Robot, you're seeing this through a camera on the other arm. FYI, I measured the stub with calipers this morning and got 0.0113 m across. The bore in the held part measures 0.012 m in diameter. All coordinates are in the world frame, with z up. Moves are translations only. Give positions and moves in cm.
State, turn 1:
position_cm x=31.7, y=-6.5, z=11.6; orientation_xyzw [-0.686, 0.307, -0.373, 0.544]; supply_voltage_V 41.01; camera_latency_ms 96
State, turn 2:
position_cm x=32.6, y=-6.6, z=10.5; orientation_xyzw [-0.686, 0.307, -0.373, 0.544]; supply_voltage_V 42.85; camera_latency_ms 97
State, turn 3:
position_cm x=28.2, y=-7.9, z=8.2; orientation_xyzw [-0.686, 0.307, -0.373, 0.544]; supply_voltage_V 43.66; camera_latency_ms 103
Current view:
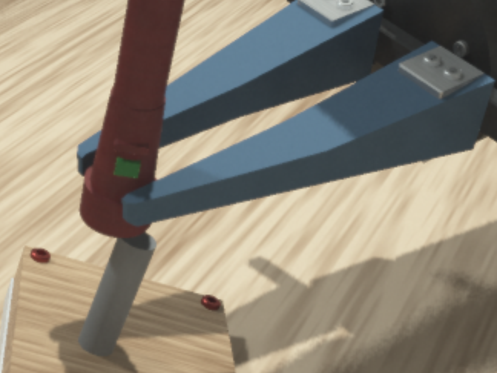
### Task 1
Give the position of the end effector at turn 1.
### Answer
x=31.7, y=-6.5, z=11.6
